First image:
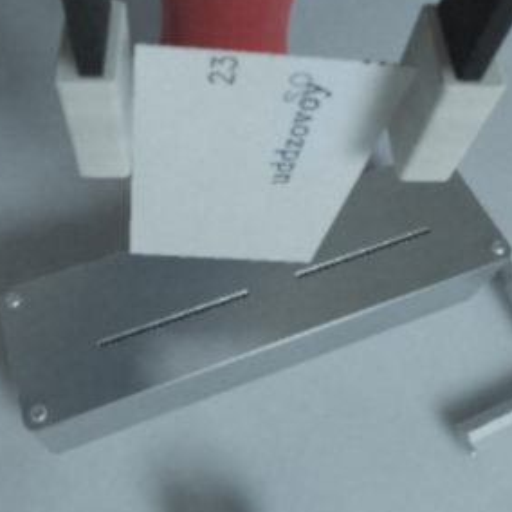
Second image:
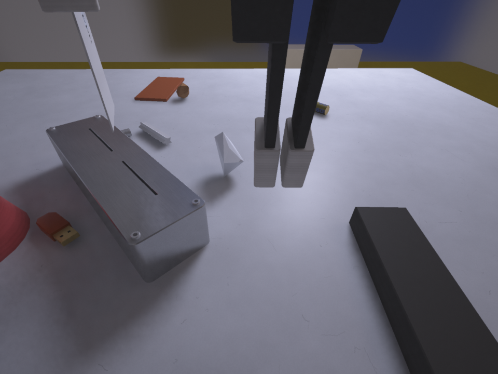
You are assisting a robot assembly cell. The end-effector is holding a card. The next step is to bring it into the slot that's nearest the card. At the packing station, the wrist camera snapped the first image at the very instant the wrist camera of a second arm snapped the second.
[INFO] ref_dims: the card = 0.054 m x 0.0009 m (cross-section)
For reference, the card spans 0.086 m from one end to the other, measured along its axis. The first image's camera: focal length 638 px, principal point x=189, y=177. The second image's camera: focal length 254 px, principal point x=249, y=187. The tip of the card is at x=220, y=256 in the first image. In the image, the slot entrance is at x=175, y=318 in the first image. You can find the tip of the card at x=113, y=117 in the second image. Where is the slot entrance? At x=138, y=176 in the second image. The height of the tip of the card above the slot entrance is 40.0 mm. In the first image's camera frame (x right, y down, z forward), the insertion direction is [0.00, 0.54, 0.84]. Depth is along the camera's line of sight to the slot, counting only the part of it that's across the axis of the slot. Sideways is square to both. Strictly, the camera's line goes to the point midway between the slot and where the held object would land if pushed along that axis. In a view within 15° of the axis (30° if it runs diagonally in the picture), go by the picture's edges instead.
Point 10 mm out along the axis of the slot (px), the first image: x=174, y=308
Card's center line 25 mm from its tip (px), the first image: x=232, y=215
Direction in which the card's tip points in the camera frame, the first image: [-0.09, 0.54, 0.84]
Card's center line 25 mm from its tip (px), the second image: x=100, y=77
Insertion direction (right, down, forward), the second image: [-0.02, 0.77, 0.64]
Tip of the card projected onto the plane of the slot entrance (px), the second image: x=130, y=167
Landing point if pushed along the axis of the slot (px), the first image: x=216, y=306

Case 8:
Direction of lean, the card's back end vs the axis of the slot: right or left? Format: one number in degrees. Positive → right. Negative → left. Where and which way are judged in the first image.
+5.0

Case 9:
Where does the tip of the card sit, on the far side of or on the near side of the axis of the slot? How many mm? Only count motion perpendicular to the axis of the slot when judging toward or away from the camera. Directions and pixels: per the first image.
4.9 mm to the far side

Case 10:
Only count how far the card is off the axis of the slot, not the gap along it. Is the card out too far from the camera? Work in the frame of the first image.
Yes

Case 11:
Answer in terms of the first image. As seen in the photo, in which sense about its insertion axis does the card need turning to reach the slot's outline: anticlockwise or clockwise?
anticlockwise

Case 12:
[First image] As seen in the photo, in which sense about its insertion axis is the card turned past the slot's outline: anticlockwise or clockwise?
clockwise
